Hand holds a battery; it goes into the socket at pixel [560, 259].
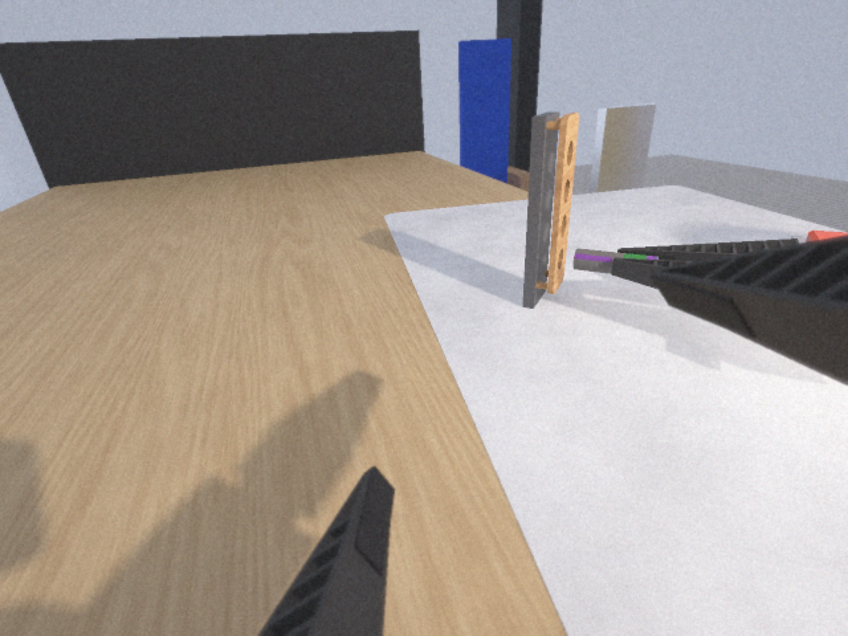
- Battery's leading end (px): (575, 258)
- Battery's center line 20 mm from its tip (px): (606, 262)
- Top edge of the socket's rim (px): (562, 248)
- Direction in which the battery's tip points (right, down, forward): [-0.88, -0.17, 0.44]
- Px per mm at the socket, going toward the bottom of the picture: 1.4
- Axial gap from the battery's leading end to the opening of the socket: 11.3 mm
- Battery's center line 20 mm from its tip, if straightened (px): (606, 262)
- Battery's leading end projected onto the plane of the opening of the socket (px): (558, 256)

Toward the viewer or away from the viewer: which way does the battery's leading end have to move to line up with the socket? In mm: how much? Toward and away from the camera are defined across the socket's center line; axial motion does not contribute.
Unclear from this view: somewhere between 7.0 mm toward and 13.0 mm away. A closer look or another angle would help.

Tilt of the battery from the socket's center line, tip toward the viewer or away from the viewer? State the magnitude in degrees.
0.0 degrees
